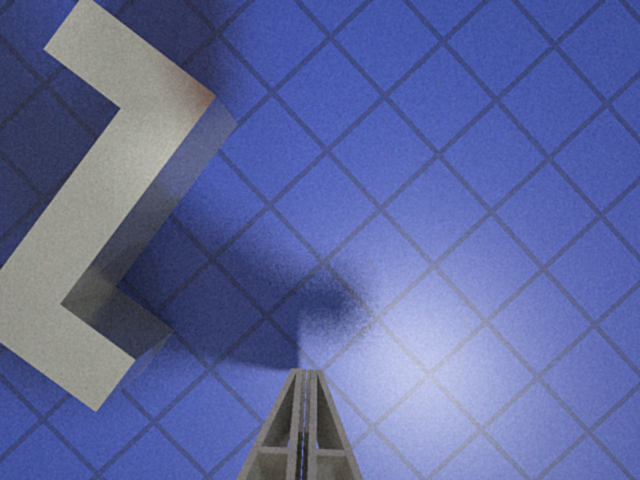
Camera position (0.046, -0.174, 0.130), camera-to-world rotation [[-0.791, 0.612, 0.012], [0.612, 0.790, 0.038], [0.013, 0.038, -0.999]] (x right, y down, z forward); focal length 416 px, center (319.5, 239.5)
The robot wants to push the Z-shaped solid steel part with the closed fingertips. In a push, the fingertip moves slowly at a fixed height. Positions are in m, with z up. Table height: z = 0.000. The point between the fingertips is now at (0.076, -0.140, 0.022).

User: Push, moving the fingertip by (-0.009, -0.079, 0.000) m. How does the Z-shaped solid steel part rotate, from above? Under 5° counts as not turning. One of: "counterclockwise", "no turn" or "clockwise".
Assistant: counterclockwise

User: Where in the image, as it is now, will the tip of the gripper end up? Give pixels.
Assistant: (145, 135)

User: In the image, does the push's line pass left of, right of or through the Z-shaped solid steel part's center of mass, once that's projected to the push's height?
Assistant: Right of it

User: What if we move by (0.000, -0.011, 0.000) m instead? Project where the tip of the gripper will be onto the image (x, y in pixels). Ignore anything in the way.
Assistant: (279, 363)

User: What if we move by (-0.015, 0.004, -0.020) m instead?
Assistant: (352, 350)

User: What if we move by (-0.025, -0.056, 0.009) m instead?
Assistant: (243, 165)

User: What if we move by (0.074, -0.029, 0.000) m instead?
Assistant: (16, 479)
